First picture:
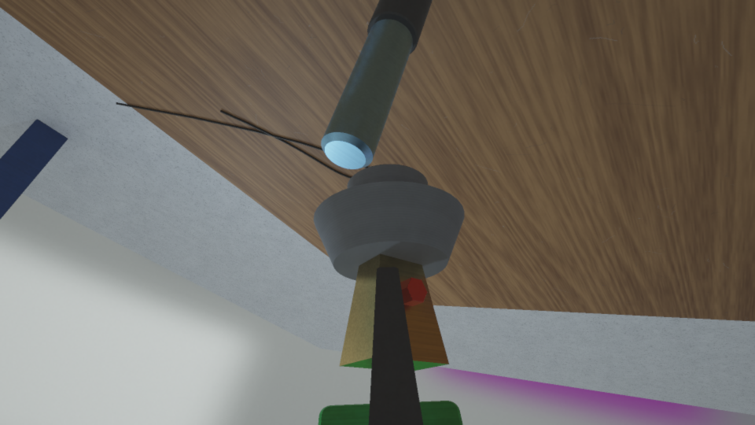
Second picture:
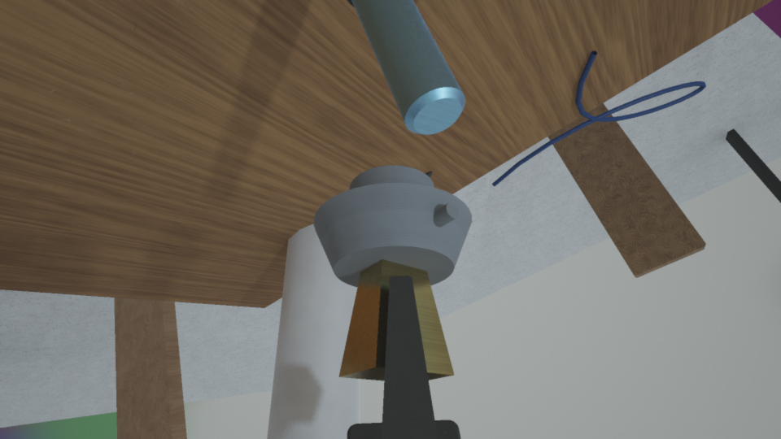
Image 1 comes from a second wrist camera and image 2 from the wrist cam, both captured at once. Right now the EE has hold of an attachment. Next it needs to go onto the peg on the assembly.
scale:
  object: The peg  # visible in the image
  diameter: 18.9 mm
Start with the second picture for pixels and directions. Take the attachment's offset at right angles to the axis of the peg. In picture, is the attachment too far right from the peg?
No
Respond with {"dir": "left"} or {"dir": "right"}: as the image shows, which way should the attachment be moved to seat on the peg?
{"dir": "right"}
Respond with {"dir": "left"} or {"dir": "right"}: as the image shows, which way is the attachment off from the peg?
{"dir": "left"}
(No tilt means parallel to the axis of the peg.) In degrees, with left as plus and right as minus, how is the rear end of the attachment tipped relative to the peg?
+16°
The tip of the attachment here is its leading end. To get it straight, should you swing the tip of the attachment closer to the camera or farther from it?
closer
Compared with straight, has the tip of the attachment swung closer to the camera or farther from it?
farther
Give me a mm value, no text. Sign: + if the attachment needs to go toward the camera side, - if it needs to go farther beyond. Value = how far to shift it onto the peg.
3.1
